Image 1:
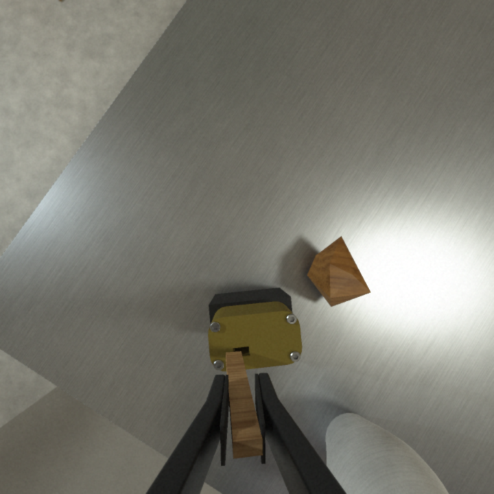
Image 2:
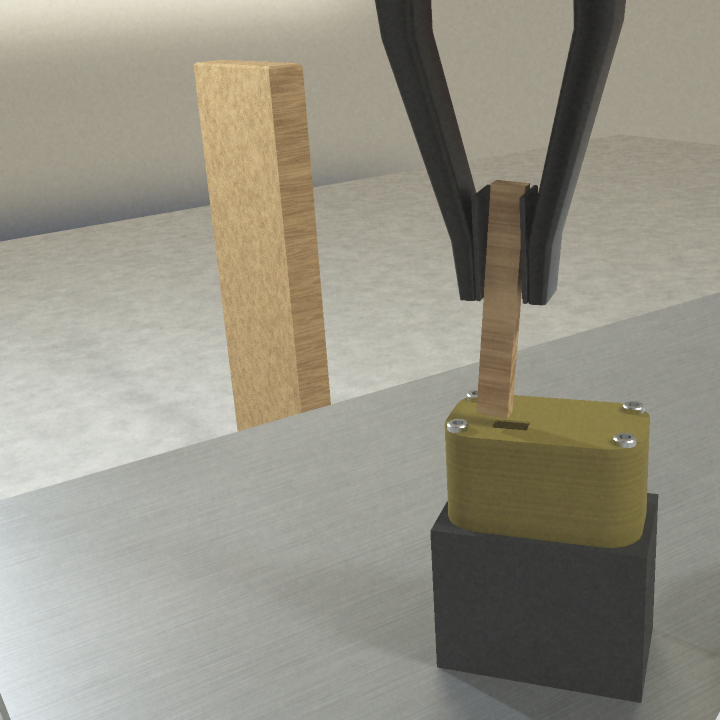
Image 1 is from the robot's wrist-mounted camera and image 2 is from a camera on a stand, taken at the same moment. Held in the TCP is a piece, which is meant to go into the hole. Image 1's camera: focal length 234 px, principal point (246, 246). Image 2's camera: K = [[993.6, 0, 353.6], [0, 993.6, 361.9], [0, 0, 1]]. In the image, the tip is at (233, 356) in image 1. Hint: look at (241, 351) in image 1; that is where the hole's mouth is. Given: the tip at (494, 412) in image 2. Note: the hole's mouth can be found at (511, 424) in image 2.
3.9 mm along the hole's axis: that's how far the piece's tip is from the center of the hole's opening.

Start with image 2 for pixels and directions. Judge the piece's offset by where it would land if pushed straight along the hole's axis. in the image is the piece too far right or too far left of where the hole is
too far left
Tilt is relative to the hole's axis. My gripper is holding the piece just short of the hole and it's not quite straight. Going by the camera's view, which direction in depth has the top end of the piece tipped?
Toward the camera
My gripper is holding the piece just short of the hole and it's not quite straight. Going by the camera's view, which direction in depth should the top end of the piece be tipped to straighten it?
Away from the camera
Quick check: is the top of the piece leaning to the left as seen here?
No.
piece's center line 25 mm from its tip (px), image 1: (236, 376)
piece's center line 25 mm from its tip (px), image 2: (499, 338)
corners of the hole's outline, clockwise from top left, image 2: (497, 419), (529, 422), (526, 429), (493, 427)
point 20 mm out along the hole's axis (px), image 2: (510, 365)
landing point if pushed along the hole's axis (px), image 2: (494, 424)
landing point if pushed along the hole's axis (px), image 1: (233, 353)
